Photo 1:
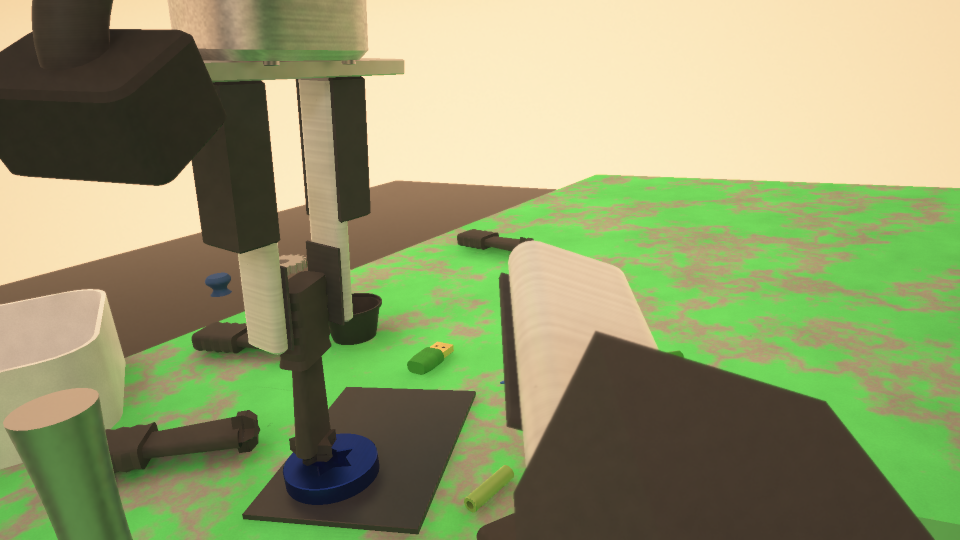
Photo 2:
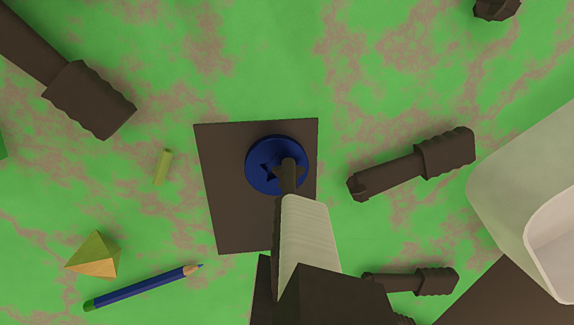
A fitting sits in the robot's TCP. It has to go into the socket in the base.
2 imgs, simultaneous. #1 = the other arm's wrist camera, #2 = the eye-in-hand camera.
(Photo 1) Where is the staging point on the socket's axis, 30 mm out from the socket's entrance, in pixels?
[319, 398]
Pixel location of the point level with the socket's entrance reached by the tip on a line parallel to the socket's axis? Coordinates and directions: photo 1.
[315, 458]
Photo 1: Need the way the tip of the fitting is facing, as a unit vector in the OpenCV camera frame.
[-0.02, 0.94, 0.34]
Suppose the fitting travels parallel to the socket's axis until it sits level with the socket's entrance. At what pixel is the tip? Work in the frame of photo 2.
[288, 168]
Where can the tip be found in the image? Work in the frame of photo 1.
[315, 456]
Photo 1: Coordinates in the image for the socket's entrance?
[330, 459]
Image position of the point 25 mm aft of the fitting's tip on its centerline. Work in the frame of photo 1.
[310, 406]
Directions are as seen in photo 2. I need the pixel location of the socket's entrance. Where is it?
[276, 168]
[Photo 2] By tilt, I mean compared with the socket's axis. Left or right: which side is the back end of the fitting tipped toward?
Left
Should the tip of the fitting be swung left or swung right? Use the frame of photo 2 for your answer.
It should be swung left.
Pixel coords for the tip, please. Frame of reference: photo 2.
[288, 168]
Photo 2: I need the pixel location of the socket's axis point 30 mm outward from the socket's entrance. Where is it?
[280, 196]
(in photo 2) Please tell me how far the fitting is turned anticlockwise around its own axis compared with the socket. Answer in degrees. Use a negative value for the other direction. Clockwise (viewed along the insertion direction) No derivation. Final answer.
-2
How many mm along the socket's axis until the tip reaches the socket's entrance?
1.1 mm
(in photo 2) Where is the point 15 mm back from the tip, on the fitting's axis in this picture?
[288, 181]
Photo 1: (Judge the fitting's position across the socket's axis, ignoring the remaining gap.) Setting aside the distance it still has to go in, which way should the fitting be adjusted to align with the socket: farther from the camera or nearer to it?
Nearer
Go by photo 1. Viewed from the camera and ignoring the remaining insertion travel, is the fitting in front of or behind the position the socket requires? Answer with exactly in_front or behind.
behind
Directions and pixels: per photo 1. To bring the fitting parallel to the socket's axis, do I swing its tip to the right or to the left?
right
